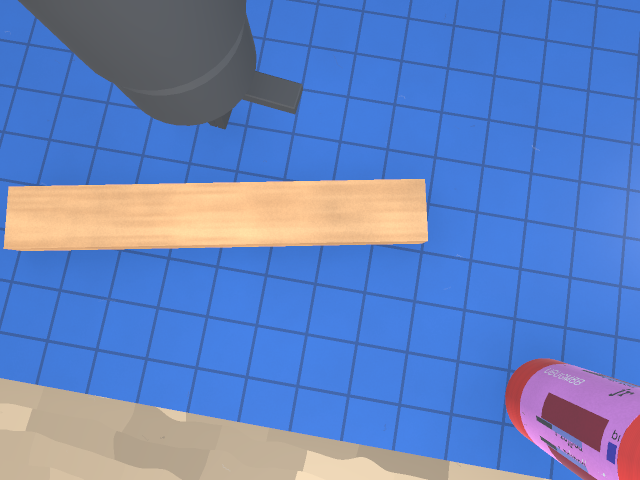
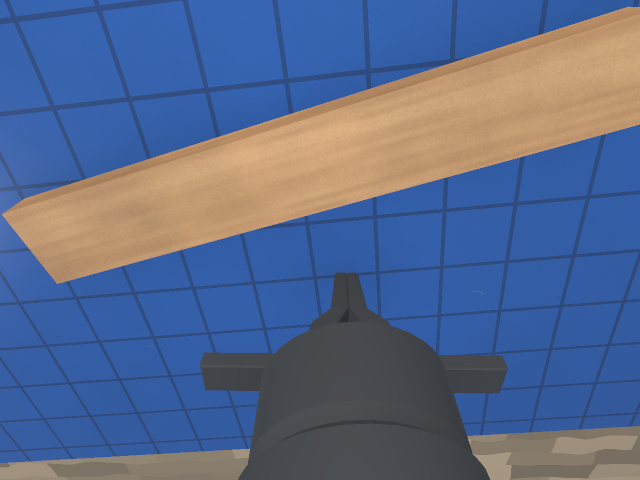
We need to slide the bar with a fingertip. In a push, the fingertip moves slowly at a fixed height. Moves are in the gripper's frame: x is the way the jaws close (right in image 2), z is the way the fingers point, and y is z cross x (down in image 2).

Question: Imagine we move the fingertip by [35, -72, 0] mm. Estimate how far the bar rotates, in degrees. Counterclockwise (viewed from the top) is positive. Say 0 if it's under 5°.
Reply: 13
